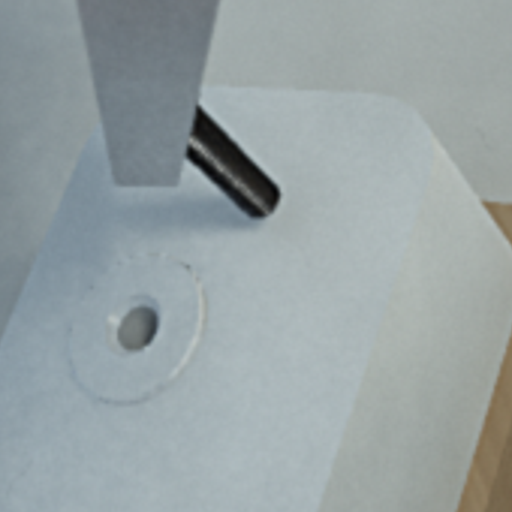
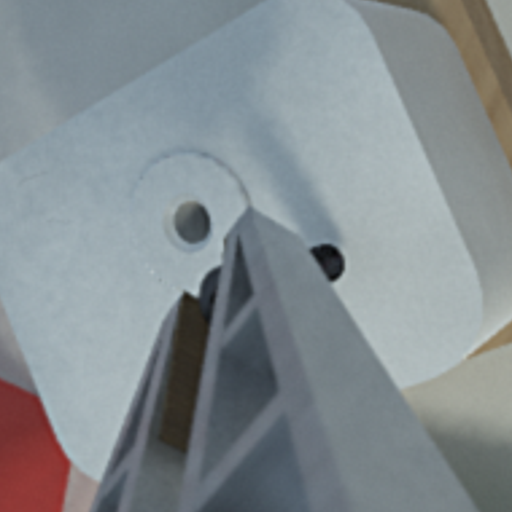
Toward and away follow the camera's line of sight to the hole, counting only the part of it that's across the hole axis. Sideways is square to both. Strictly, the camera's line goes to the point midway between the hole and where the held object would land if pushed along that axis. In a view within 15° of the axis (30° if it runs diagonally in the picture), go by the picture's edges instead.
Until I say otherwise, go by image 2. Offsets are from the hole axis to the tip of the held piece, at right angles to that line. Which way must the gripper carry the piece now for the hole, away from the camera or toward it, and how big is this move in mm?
Away from the camera, 23 mm.

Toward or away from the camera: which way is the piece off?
Toward the camera

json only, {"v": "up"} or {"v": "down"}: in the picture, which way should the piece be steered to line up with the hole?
{"v": "up"}
